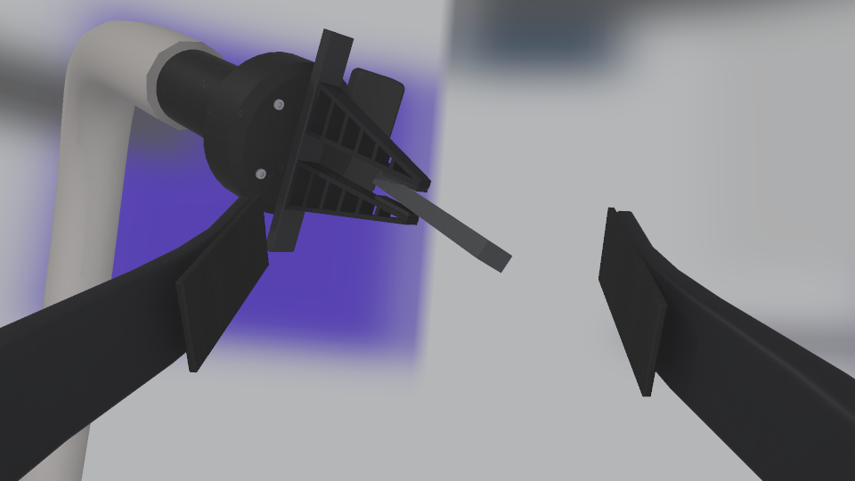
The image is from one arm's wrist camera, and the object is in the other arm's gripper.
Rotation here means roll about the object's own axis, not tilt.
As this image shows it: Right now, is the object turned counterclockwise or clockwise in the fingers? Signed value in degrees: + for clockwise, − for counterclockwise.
17.8
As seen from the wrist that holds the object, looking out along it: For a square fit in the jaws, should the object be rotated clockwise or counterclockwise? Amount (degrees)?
Clockwise, 17.8°
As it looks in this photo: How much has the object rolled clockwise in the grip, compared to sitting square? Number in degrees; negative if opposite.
17.8
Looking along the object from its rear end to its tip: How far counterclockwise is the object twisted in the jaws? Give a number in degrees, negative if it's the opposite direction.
17.8
